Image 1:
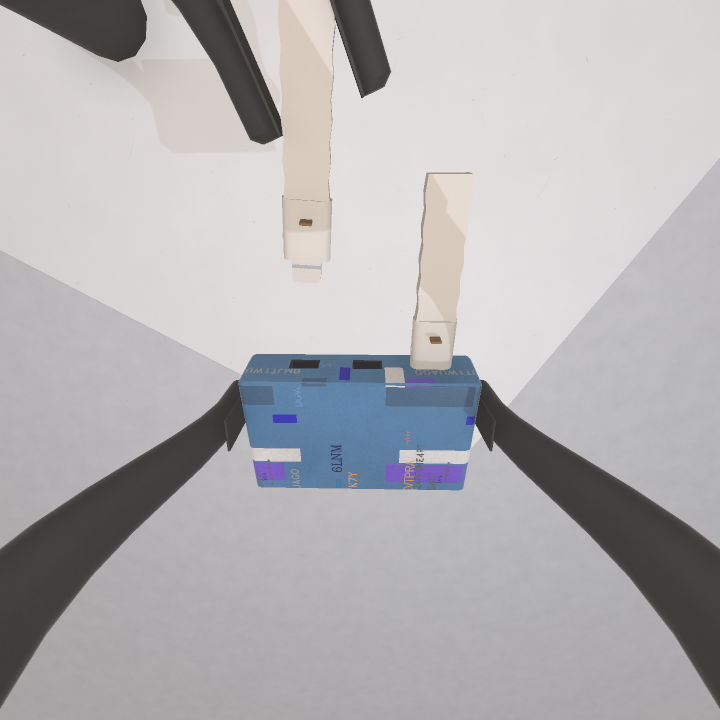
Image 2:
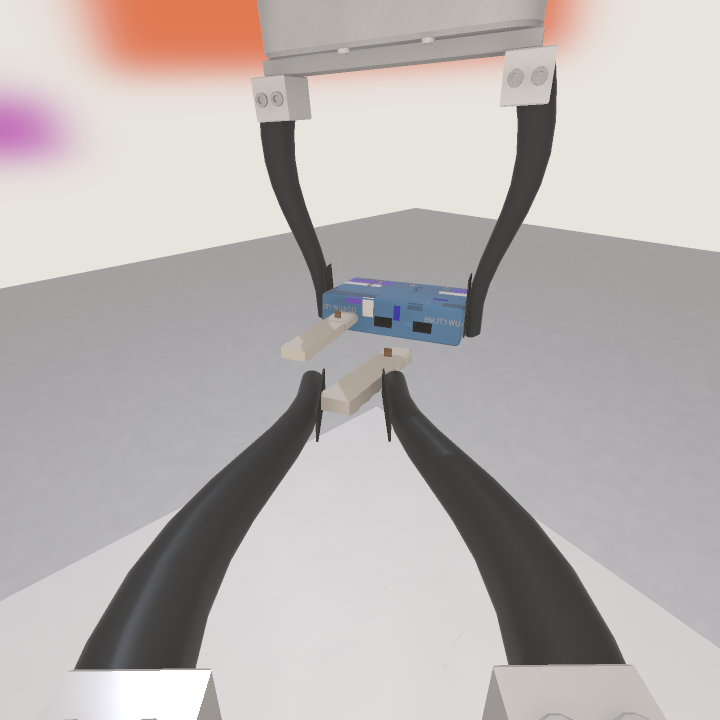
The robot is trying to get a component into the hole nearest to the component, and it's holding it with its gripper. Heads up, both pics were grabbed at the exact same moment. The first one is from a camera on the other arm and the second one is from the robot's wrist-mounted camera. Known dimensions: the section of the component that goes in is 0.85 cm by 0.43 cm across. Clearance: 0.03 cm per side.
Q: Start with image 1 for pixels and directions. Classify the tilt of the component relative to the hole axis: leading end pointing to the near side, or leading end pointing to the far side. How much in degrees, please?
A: far side, 5 degrees
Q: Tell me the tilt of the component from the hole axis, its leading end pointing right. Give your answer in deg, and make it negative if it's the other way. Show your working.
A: Leading end at (307, 280)
50 mm back along its center line: (307, 84)
If it were straight, that would be at (292, 84)
The difference has a component of 13.9 px right
At about 4.15 px/mm, that's 13.9 / 4.15 = 3.3 mm
Its back end leans asin(3.3 / 50) = 4° that way, so its leading end points left
=> -4
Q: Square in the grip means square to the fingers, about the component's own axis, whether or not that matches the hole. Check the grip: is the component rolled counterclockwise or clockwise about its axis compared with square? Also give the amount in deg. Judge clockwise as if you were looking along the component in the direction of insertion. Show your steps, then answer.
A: Across its leading end, its midline runs from (295, 279) to (318, 281)
Square in the fingers, that would run from (295, 279) to (318, 281)
So it's rolled about 0°
=> 0 degrees
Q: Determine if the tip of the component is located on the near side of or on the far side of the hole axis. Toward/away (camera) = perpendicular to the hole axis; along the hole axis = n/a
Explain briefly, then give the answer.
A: Image 1: leading end at (307, 280), hole at (304, 364)
Image 2: leading end at (402, 351), hole at (422, 327)
Let g be the gap along the axis, d the offset away from image 1's camera, and s the offset to the right in image 1
s ≈ 2.9 mm
In image 1 it looks 25.8 mm out along the axis: 0.86 g + 0.5 d - 0.01 s = 25.8
In image 2 it looks -0.4 mm across the axis (right is positive): 0.64 d - 0.77 s = -0.4
Solving: g = 28.4 mm, d = 2.9 mm
=> far side
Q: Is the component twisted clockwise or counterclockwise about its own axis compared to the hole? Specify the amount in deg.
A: counterclockwise, 3 degrees
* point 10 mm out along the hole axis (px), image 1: (302, 337)
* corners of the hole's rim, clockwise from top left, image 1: (292, 360), (319, 360), (317, 367), (290, 367)
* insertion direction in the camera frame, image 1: [0.00, 0.87, 0.50]
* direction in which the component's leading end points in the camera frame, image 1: [-0.08, 0.82, 0.56]
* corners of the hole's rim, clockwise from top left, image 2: (413, 321), (431, 324), (430, 333), (412, 330)
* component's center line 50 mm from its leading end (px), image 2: (355, 388)
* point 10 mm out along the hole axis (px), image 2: (417, 333)
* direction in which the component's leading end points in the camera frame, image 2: [0.43, -0.28, 0.86]
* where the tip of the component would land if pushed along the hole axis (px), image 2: (417, 332)
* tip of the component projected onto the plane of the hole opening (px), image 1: (312, 359)
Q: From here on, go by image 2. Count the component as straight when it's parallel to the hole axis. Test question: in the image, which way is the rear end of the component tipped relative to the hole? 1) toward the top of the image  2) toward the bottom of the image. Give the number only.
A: 1
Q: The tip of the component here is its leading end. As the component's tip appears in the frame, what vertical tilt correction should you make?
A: Tip tilted up
